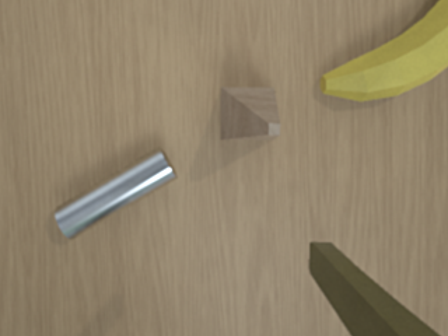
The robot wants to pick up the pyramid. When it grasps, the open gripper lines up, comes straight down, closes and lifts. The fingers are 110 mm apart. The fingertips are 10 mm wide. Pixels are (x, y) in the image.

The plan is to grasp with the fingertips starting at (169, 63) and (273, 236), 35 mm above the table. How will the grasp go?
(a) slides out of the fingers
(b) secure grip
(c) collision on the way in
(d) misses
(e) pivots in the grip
d
